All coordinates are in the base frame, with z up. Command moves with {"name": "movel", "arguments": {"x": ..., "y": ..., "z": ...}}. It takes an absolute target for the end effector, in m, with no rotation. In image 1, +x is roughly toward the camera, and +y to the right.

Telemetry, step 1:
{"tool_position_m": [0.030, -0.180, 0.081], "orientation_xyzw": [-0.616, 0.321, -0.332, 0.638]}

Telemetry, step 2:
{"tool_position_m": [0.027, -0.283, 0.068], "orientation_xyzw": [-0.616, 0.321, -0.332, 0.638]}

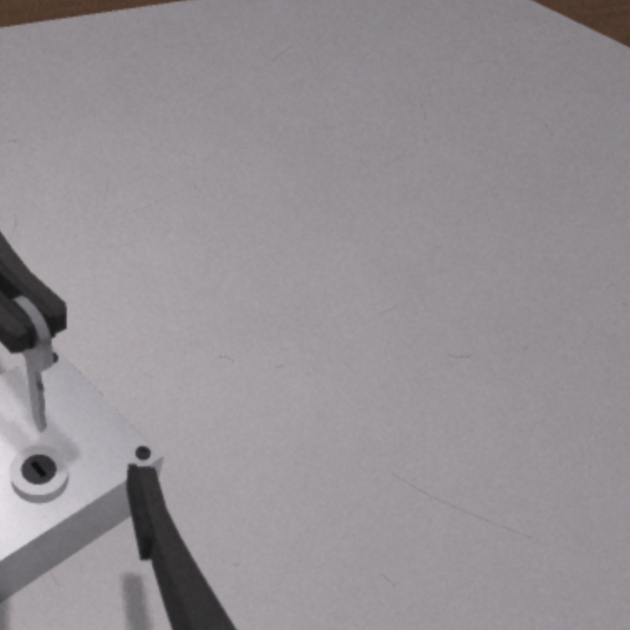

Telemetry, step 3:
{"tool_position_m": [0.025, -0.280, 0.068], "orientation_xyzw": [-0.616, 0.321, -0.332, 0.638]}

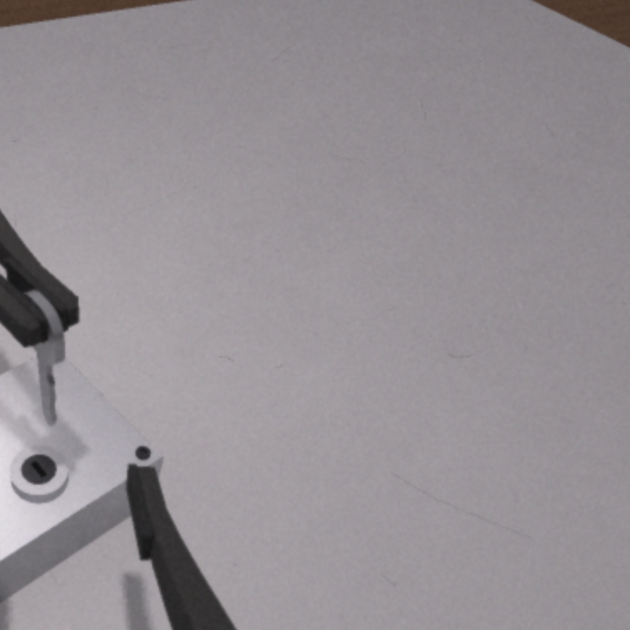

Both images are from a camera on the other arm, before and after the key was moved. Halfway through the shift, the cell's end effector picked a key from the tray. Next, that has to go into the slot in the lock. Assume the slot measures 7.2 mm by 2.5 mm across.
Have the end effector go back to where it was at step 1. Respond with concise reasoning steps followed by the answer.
Now at [0.025, -0.280, 0.068]
Move by [0.005, 0.100, 0.013]
x: 0.025 + 0.005 = 0.030
y: -0.280 + 0.100 = -0.180
z: 0.068 + 0.013 = 0.081
Answer: {"name": "movel", "arguments": {"x": 0.030, "y": -0.180, "z": 0.081}}

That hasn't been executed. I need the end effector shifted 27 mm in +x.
{"name": "movel", "arguments": {"x": 0.052, "y": -0.280, "z": 0.068}}

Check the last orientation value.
[-0.616, 0.321, -0.332, 0.638]
